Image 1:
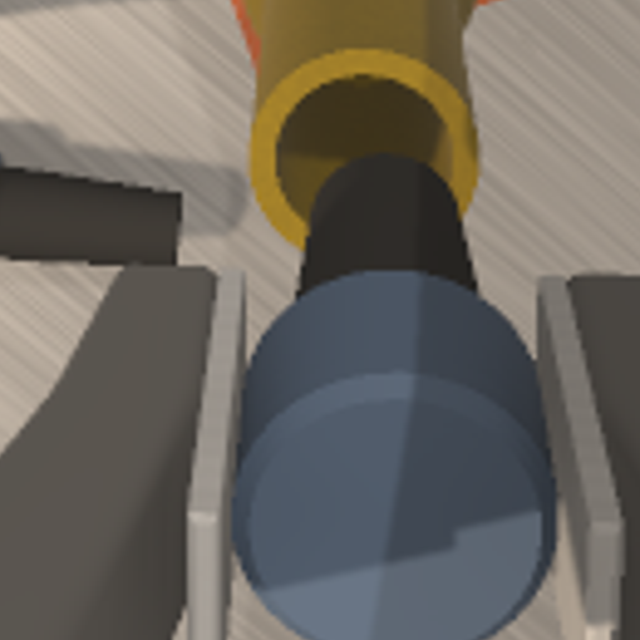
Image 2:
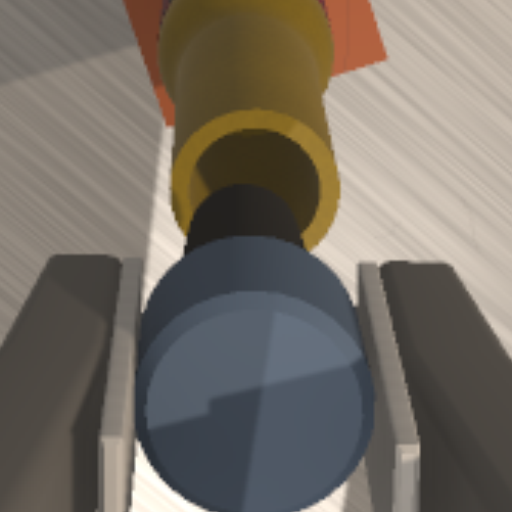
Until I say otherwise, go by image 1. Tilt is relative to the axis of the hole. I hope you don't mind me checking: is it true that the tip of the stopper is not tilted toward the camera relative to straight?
No
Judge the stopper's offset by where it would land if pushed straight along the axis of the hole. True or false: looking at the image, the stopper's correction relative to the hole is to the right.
False
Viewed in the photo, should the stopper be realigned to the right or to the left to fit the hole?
Left
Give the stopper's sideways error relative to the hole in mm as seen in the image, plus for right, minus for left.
+1.3 mm
